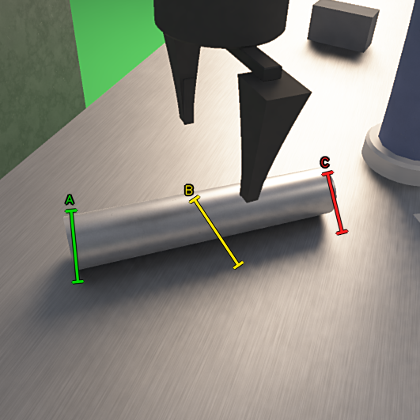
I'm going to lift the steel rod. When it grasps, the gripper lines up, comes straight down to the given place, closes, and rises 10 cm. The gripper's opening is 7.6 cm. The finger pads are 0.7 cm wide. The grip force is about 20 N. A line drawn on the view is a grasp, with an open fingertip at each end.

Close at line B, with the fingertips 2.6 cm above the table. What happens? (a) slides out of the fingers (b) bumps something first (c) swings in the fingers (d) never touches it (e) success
b
